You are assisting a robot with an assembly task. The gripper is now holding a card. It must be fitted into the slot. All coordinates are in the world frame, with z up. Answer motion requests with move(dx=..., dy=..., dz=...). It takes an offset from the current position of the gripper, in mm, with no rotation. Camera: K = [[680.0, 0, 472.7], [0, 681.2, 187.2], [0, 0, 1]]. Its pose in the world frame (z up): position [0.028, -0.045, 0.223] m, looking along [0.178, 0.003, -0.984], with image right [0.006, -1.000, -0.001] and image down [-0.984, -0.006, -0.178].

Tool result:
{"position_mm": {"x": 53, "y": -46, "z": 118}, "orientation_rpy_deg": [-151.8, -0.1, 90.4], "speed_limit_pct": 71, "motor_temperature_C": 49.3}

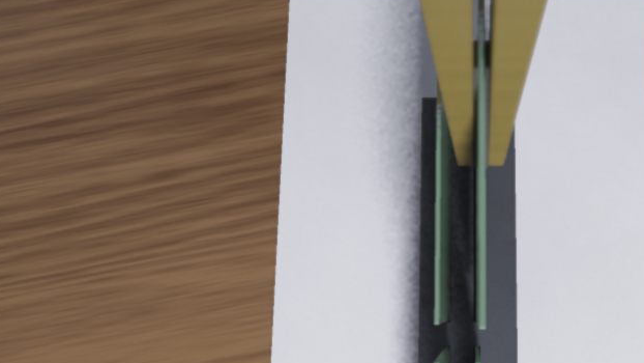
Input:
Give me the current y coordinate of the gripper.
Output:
-46 mm
